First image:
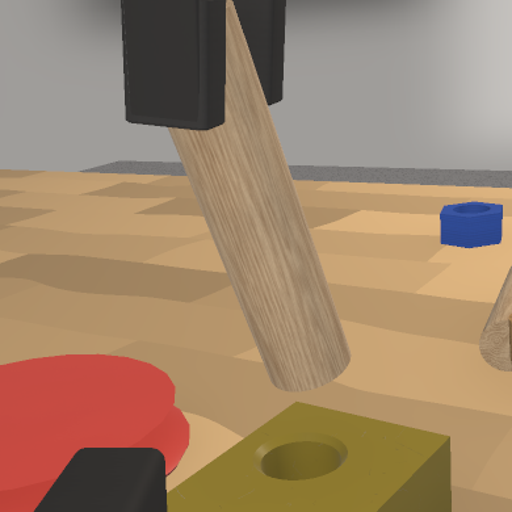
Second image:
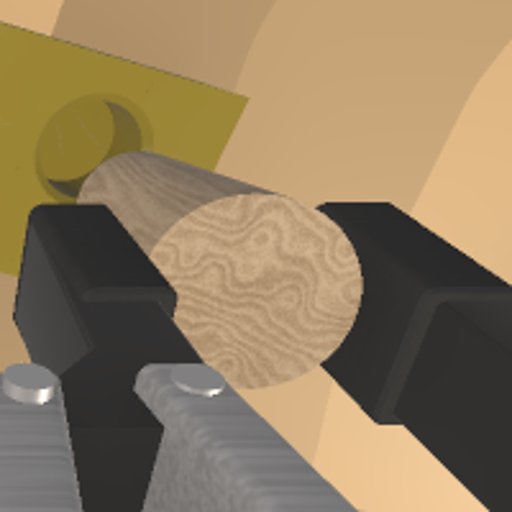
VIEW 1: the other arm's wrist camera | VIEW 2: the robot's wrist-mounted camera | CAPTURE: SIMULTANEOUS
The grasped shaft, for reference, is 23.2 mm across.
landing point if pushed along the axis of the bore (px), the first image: [317, 457]
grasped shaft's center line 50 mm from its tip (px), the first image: [249, 202]
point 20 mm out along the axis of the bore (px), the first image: [294, 392]
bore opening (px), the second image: [94, 152]
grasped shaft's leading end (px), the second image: [135, 207]
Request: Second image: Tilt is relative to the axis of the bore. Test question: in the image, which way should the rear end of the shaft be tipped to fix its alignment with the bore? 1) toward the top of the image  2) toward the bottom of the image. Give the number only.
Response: 2
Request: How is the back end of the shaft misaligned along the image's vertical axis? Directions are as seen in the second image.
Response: Tilted up
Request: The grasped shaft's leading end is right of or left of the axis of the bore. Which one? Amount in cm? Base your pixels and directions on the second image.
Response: 0.0 cm
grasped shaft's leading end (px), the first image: [310, 364]
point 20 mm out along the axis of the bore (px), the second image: [125, 172]
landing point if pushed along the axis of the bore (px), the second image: [89, 175]
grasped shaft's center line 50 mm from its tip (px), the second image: [178, 240]
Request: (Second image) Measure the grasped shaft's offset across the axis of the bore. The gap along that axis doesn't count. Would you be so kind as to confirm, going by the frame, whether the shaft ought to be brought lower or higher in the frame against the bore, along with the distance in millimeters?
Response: Higher, 5 mm
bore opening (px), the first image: [300, 455]
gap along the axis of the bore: 2.9 cm
